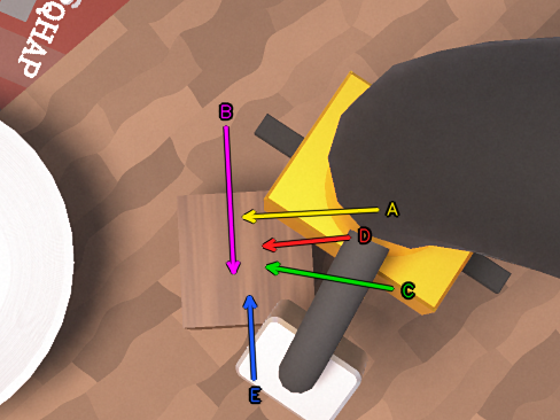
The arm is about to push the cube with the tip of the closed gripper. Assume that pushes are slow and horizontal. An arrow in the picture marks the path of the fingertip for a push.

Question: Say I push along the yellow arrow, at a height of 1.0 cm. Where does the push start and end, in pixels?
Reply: From (377, 209) to (244, 217)

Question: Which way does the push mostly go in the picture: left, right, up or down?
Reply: left

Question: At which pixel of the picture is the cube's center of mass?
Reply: (247, 262)

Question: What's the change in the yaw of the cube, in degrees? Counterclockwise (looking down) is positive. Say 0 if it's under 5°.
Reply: 50
